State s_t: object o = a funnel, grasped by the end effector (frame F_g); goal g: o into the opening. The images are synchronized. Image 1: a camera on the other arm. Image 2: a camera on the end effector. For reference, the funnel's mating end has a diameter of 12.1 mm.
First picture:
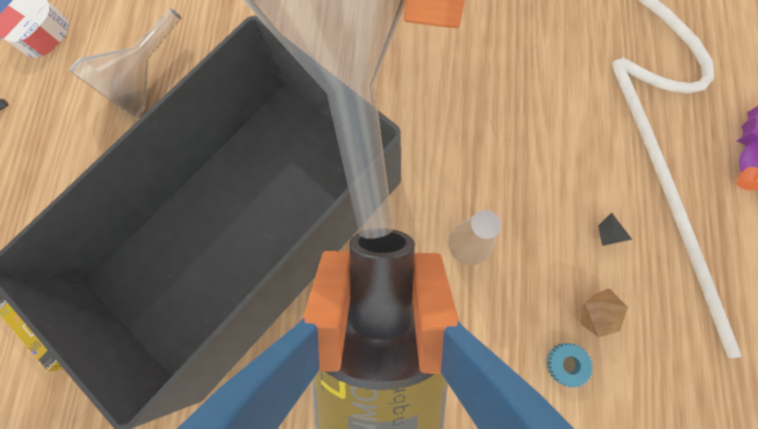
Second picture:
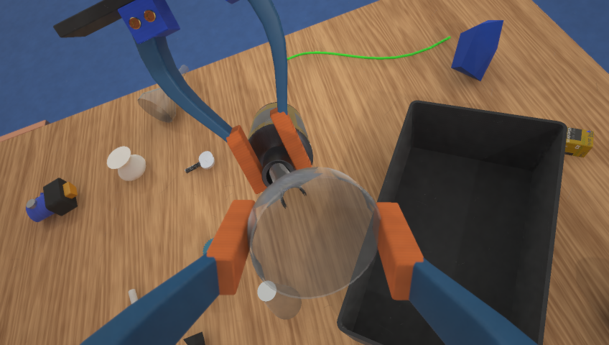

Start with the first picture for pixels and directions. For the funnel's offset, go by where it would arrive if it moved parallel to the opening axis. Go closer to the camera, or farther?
Farther.
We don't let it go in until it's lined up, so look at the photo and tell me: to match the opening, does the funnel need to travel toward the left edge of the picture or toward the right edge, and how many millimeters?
Toward the right edge, 1.8 mm
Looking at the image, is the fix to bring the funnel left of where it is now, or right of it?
The fix is to bring it right.
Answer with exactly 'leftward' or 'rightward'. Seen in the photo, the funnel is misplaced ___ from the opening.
leftward
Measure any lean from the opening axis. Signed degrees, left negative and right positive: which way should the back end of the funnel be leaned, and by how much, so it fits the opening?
+10°
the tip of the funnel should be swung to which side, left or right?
left
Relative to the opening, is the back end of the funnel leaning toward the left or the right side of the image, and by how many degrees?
Toward the left side, 10 degrees
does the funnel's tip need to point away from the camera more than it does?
yes
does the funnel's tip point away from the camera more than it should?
no
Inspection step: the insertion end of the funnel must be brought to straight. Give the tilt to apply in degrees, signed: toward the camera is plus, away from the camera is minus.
-3°
